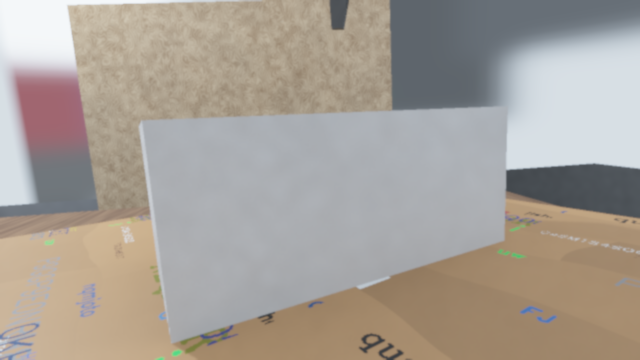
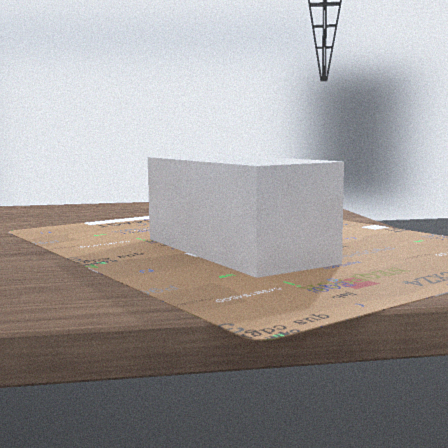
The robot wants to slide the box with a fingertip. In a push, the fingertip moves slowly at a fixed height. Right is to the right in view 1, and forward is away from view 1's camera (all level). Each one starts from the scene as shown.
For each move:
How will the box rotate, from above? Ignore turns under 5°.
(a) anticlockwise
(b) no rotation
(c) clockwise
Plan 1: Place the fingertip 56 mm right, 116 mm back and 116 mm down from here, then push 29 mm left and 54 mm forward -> a
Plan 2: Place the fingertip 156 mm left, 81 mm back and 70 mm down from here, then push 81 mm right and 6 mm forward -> b
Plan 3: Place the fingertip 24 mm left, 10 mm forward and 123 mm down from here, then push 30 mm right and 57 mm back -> c
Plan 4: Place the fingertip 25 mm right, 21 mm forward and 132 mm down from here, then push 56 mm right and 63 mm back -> c
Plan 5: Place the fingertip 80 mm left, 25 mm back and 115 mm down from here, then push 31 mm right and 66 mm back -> a
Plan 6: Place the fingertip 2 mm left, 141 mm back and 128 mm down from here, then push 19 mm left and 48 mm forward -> c
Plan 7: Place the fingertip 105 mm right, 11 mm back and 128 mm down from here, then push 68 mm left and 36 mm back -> b
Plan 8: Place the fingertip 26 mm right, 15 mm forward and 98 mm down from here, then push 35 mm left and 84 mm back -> c
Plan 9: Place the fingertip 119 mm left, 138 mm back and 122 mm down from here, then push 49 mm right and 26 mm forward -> b
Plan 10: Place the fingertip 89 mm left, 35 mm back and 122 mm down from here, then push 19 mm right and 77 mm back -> a
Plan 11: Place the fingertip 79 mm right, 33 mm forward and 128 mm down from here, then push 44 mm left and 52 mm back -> b
